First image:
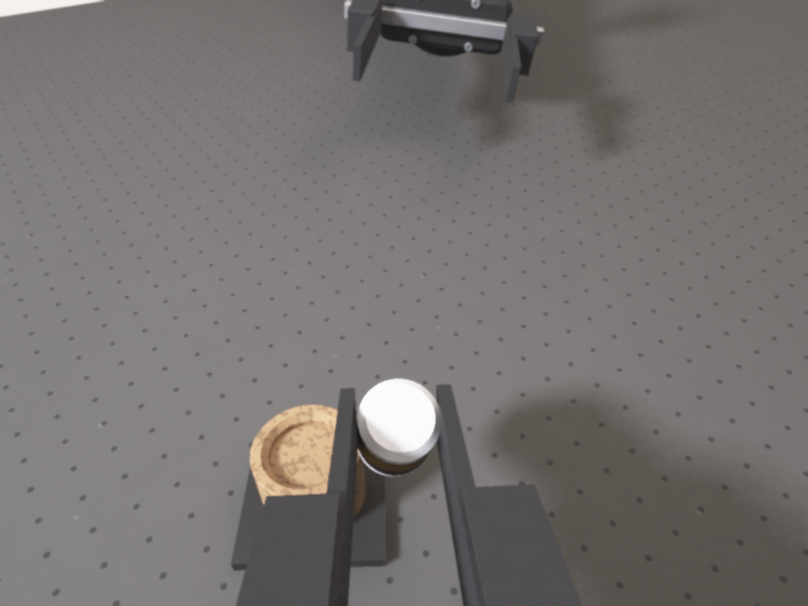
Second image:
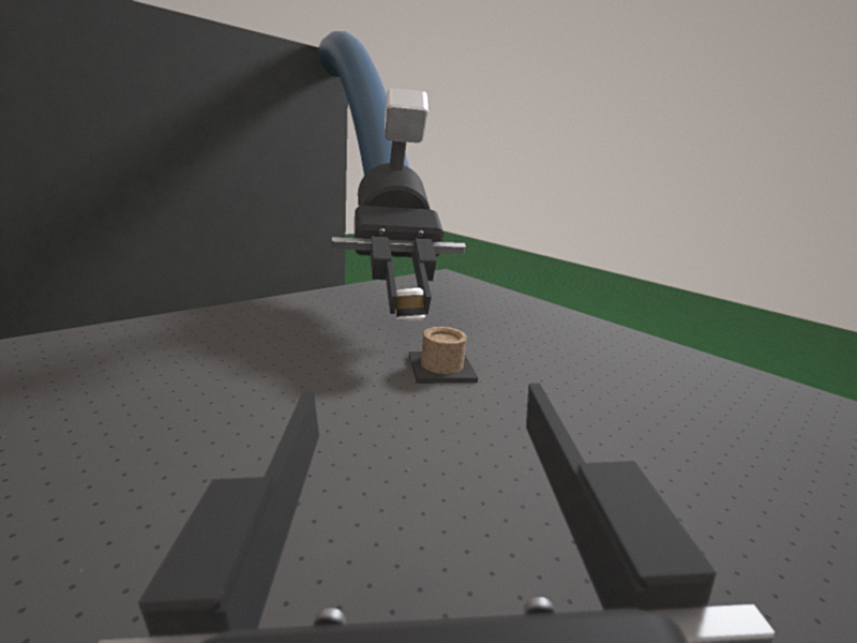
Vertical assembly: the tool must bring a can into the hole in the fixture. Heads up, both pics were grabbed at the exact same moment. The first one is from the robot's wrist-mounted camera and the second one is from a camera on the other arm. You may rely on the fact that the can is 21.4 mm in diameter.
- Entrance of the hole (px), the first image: (306, 448)
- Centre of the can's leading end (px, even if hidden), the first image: (393, 439)
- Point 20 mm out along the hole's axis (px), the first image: (297, 407)
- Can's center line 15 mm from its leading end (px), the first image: (397, 426)
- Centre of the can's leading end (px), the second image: (411, 320)
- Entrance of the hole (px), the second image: (445, 334)
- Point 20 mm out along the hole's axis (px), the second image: (447, 310)
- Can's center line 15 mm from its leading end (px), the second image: (409, 301)
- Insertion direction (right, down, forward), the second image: [-0.08, 0.93, 0.35]
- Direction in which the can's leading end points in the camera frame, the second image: [0.07, 1.00, 0.01]
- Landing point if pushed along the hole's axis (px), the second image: (410, 332)
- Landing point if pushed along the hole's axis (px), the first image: (393, 457)

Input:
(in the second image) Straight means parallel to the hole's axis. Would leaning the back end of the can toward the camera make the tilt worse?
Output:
No

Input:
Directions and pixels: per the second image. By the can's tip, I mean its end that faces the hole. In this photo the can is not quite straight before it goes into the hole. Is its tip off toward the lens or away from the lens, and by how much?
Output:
Toward the lens, 20°

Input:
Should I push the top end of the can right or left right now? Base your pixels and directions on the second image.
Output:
Right

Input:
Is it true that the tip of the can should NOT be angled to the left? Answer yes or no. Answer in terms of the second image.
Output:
no

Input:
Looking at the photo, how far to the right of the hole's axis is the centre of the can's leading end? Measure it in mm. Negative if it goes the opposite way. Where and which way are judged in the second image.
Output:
-26.9

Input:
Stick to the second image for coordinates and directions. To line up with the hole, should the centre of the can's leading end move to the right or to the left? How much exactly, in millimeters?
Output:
26.9 mm right

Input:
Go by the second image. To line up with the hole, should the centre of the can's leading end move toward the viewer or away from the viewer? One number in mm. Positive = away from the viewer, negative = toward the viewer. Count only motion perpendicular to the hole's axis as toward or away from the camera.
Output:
1.4

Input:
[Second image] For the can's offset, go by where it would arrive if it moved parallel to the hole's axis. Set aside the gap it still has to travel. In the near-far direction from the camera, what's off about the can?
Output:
It's too near the camera.

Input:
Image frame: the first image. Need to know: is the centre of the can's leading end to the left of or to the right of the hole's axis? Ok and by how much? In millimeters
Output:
25.7 mm right

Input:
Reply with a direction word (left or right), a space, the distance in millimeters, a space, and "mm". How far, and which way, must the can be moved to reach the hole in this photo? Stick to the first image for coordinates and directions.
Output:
left 25.7 mm
